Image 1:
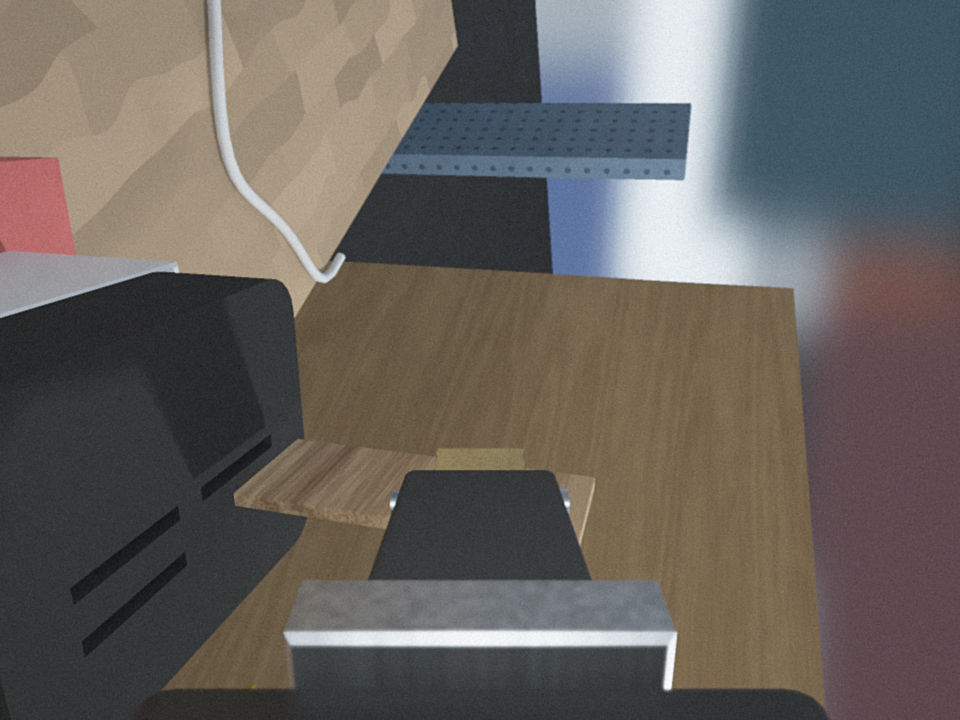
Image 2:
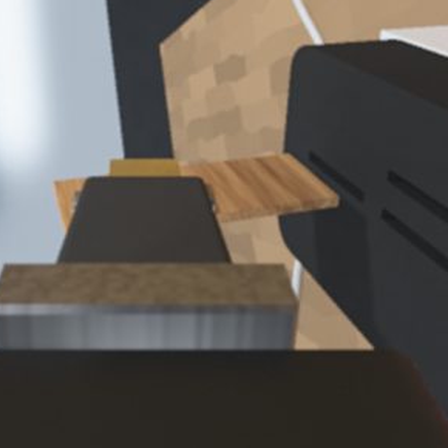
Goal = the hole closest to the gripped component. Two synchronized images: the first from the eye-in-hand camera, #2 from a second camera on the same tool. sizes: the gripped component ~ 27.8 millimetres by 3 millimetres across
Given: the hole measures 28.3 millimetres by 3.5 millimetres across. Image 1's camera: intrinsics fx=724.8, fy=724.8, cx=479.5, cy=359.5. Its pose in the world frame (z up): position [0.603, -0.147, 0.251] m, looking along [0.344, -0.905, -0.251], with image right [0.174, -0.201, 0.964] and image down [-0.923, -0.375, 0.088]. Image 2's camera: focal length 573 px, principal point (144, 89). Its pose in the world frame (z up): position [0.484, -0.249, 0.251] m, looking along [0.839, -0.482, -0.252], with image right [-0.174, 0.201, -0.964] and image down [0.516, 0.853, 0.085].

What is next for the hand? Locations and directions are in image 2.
It's lined up and straight, so guide it straight in.
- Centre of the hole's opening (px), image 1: (239, 465)
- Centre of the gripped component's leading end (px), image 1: (267, 469)
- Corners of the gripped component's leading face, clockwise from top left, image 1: (232, 493), (297, 438), (297, 449), (234, 505)
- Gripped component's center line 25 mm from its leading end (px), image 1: (368, 484)
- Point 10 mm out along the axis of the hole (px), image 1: (277, 470)
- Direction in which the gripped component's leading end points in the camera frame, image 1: [-0.97, -0.09, 0.24]
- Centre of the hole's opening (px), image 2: (334, 175)
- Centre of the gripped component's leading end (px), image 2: (311, 177)
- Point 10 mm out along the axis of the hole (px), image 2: (304, 179)
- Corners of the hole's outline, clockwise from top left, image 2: (309, 150), (364, 192), (363, 204), (308, 160)
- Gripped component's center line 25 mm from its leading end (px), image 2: (232, 188)
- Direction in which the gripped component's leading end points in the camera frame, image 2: [0.97, -0.08, 0.25]
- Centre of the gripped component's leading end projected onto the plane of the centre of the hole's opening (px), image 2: (334, 174)
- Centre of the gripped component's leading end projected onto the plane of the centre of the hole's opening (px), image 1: (239, 465)

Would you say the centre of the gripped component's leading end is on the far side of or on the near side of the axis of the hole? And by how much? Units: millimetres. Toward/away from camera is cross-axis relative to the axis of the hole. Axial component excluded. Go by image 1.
0.2 mm to the far side

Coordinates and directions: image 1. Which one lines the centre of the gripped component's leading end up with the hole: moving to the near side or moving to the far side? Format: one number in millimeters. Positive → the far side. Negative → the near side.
-0.2
